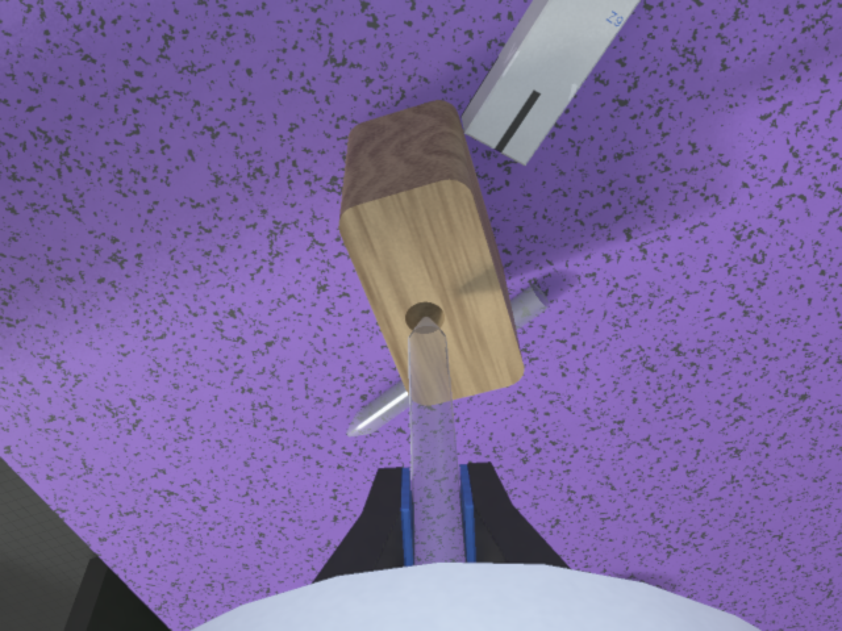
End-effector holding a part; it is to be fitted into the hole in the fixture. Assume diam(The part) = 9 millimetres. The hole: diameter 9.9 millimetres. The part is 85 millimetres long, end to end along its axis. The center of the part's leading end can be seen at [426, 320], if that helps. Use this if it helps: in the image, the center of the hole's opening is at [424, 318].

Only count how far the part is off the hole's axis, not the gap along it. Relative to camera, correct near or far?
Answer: Far
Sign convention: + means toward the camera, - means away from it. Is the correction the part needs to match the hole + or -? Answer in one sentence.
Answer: The correction is -.
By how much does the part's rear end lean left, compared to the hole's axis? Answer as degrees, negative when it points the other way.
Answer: 0
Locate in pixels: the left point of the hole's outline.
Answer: [405, 319]
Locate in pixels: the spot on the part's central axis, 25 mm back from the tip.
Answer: [430, 389]
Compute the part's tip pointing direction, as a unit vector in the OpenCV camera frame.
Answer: [-0.03, -0.58, 0.81]
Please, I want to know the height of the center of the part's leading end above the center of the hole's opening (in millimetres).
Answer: 6.8
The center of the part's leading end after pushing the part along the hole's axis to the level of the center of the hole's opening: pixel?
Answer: [425, 304]
